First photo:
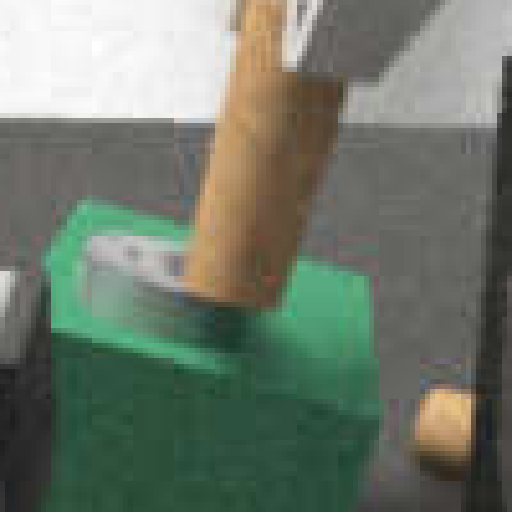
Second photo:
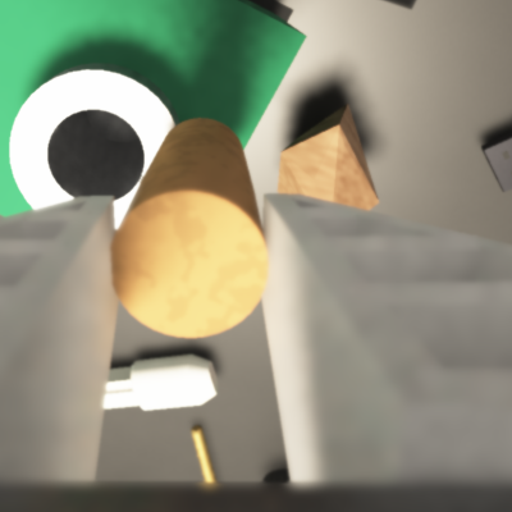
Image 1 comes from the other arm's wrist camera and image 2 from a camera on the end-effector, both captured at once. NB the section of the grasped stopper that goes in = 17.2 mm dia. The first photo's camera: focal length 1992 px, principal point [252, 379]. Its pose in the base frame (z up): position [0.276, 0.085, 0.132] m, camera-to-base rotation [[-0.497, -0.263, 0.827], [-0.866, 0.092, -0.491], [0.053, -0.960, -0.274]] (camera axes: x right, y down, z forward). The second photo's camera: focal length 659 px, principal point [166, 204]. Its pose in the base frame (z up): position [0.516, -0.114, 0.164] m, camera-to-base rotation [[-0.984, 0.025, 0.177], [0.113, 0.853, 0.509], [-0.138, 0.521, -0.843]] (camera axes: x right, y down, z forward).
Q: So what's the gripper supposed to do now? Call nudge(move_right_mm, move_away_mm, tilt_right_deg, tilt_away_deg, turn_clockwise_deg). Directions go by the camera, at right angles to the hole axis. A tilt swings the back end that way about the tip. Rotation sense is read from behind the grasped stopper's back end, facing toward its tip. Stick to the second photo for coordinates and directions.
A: nudge(-18.3, 4.7, 2, 0, 0)
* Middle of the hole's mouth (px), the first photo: [181, 266]
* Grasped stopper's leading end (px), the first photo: [230, 295]
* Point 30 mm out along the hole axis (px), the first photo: [231, 84]
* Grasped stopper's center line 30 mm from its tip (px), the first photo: [283, 103]
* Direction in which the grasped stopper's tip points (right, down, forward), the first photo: [-0.26, 0.94, 0.23]
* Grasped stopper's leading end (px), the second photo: [201, 161]
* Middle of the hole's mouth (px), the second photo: [95, 157]
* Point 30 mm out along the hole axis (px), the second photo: [64, 219]
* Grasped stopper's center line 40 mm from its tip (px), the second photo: [189, 252]
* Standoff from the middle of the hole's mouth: 1.7 mm
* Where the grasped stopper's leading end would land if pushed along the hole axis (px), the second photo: [201, 158]
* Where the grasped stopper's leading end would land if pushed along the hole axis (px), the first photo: [227, 305]

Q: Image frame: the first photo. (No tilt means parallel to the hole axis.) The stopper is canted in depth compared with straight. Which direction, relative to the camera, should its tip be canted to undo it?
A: Away from the camera

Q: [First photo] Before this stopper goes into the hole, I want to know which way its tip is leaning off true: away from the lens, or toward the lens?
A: Toward the lens
